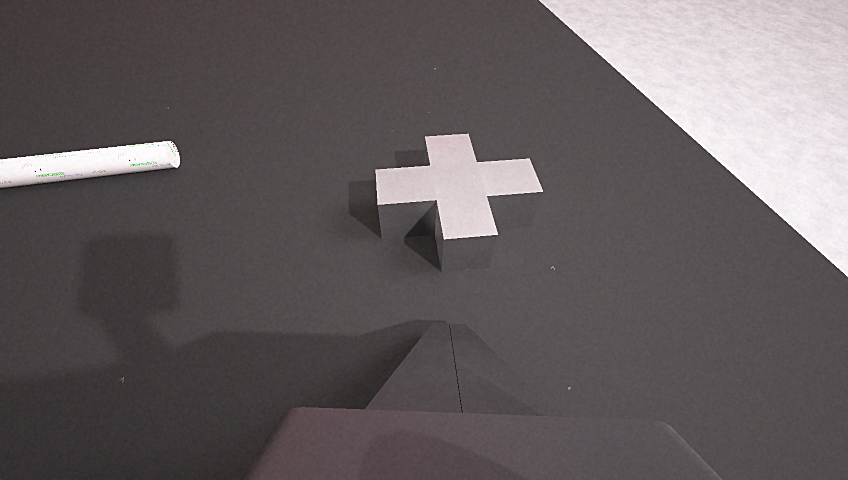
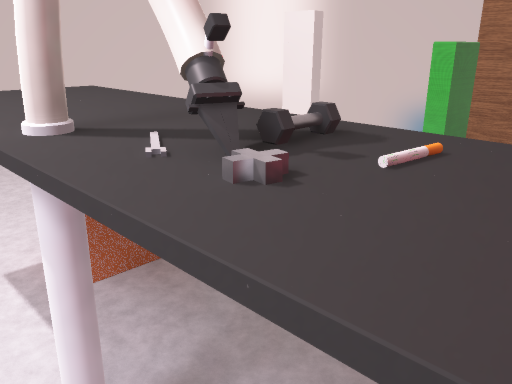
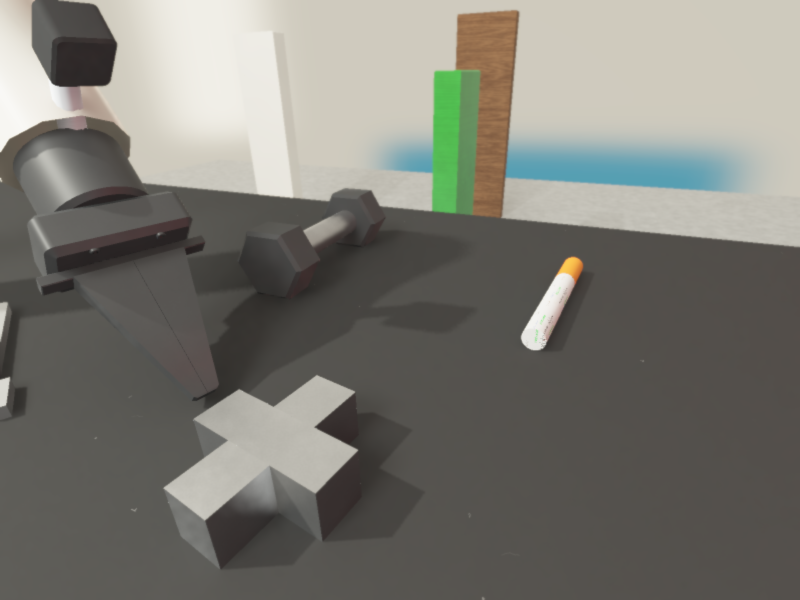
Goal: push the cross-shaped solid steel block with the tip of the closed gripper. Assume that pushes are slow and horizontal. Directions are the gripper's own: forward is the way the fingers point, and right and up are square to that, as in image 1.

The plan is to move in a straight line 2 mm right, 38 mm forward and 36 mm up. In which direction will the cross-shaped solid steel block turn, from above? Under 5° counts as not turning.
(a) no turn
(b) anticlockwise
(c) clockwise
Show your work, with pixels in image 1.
The push goes from (448, 331) to (452, 238).
In image 1, it goes mostly up.
The center of mass is at (455, 198). Projected to the push's height, it's at (454, 206).
The push's line passes through the center of mass.
Pushing up, through the center of mass, slides it with almost no turn.
Answer: a
